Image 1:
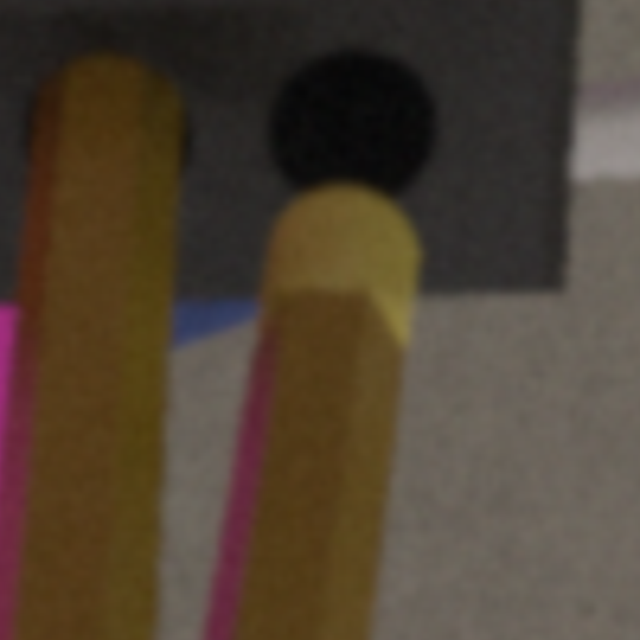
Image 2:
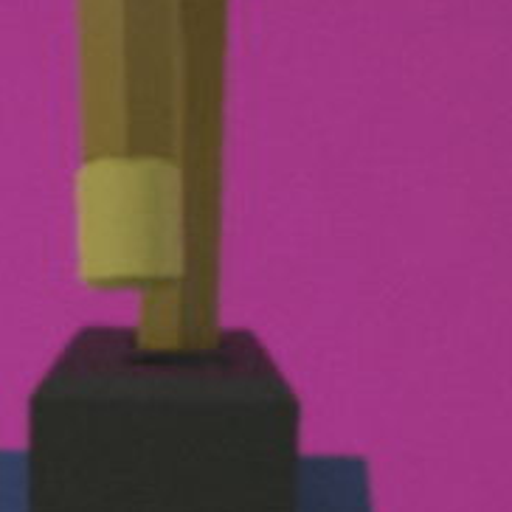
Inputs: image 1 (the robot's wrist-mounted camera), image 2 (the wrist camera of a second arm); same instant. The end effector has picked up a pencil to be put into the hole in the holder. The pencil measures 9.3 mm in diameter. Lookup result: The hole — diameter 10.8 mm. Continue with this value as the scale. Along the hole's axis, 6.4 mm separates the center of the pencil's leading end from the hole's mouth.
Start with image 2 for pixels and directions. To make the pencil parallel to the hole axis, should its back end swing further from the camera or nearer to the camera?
nearer

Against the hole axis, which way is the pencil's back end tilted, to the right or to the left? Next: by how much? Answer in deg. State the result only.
left, 3°

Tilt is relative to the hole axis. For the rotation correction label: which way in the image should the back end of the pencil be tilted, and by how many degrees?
Right, 3°
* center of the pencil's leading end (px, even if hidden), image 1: [344, 247]
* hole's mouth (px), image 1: [351, 131]
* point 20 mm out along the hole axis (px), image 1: [356, 293]
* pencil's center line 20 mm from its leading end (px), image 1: [317, 432]
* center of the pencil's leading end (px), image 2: [131, 289]
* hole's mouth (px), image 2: [179, 360]
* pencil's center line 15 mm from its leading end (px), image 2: [127, 120]
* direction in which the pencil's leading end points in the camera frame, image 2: [0.03, 0.99, 0.13]
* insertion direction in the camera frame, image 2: [-0.02, 0.97, 0.22]
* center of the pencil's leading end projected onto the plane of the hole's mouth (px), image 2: [130, 359]
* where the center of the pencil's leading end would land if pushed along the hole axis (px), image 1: [343, 197]
